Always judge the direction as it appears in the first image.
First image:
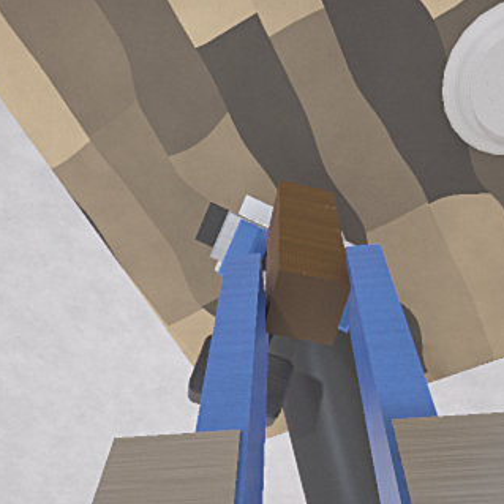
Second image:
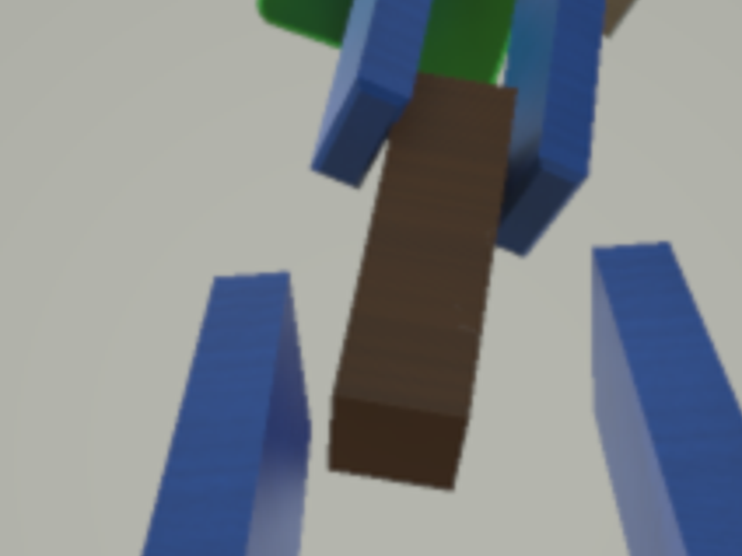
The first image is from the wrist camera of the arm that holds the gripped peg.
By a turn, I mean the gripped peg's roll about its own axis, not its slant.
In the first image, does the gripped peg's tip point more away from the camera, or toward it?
away
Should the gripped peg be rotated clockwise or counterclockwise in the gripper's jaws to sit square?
counterclockwise
